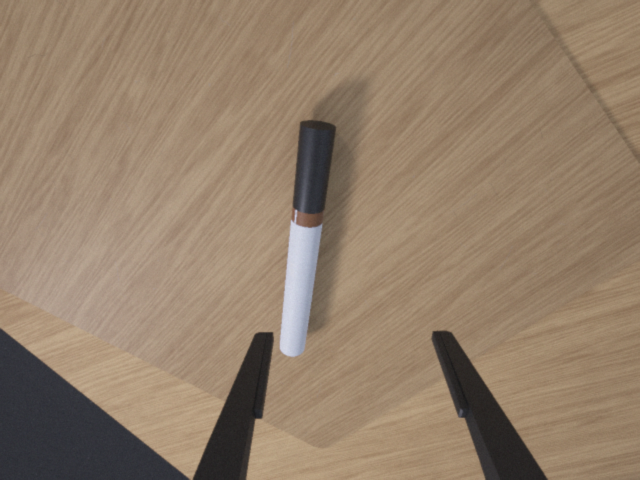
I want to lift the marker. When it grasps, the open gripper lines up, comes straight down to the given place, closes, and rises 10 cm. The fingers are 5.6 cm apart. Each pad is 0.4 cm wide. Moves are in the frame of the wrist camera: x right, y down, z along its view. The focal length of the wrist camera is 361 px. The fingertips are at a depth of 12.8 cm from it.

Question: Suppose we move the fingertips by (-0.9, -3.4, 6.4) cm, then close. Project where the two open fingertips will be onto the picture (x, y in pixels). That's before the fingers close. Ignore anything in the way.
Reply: (271, 239) and (376, 237)

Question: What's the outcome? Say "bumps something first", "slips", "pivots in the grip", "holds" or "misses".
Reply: holds

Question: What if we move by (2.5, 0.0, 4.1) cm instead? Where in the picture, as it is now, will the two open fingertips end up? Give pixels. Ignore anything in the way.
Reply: (337, 312) and (457, 311)

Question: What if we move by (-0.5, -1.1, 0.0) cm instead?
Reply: (259, 305) and (417, 303)

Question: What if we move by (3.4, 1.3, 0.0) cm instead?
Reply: (368, 371) and (527, 370)

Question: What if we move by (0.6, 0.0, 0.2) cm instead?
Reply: (292, 333) and (447, 332)
